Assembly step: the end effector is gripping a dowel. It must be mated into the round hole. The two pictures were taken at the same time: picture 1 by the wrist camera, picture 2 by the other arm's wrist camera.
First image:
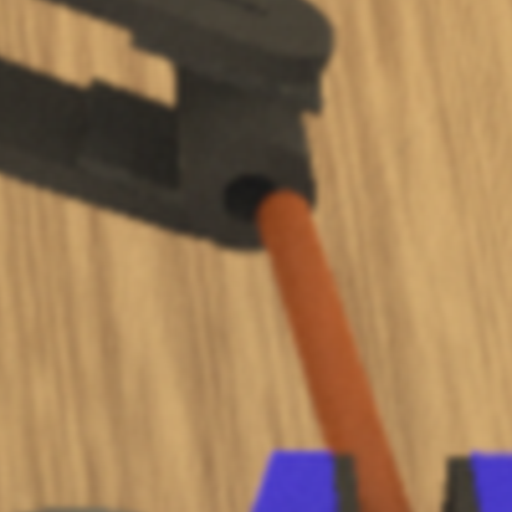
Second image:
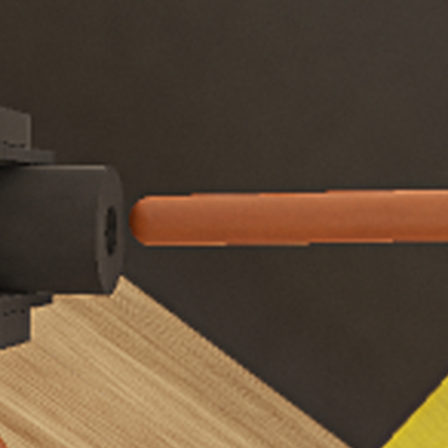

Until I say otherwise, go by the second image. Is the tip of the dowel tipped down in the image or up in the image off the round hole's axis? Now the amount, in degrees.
down, 2°
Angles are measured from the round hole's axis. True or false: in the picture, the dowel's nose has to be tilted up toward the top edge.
True
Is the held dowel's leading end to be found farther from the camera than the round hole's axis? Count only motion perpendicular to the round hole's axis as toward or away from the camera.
yes
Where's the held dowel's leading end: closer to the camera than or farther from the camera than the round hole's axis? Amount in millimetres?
farther, 3 mm
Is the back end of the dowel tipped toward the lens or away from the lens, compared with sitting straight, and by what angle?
Away from the lens, 5°
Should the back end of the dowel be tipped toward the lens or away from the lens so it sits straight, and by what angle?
Toward the lens, 5°
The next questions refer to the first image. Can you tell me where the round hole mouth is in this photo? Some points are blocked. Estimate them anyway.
(250, 197)
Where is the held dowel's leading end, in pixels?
(280, 205)
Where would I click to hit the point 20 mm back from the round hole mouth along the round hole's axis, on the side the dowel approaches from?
(266, 315)
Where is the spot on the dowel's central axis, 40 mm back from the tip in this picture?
(363, 465)
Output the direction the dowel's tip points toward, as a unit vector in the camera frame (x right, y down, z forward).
[-0.14, -0.56, 0.82]
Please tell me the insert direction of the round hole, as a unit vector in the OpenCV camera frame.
[-0.05, -0.57, 0.82]
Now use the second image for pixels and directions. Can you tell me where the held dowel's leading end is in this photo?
(129, 221)
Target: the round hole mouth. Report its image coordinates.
(111, 231)
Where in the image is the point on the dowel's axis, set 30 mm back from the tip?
(410, 215)
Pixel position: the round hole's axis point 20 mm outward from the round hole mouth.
(300, 234)
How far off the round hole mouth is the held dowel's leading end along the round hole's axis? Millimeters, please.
1 mm
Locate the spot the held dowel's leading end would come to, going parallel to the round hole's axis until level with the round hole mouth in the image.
(116, 221)
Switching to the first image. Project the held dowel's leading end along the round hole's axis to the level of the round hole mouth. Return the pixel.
(279, 197)
